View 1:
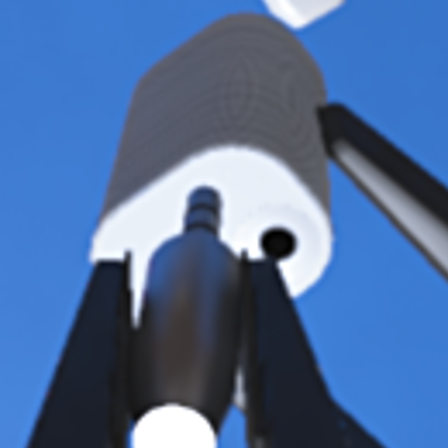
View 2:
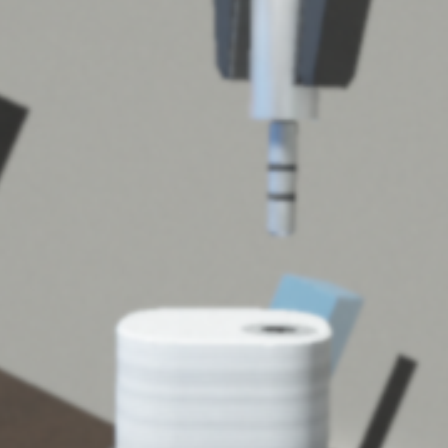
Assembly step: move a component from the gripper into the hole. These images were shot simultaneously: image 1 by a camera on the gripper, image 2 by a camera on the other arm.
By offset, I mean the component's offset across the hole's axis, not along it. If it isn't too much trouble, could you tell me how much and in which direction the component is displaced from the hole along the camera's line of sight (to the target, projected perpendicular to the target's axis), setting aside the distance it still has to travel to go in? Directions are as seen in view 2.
12 mm away from the camera
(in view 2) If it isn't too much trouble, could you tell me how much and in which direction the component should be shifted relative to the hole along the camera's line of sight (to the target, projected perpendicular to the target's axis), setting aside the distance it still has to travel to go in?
12 mm toward the camera
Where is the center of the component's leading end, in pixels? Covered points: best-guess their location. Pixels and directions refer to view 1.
[205, 199]
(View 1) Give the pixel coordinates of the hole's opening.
[278, 243]
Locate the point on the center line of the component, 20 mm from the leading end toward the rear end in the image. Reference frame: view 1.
[190, 314]
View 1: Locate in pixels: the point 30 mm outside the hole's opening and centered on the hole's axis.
[272, 426]
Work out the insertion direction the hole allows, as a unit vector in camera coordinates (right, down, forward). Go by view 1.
[0.07, -0.29, 0.95]
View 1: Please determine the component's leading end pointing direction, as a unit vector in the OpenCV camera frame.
[0.07, -0.28, 0.96]
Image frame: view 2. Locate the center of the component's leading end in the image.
[281, 234]
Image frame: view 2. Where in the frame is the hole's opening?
[278, 329]
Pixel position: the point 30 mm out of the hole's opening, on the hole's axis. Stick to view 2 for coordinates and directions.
[284, 58]
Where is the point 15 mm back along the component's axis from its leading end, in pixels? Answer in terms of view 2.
[284, 110]
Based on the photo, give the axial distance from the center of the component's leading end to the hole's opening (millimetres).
9
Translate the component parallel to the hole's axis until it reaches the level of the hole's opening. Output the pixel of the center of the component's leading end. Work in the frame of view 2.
[279, 311]
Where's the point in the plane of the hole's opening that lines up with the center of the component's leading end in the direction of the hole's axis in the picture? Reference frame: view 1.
[210, 154]
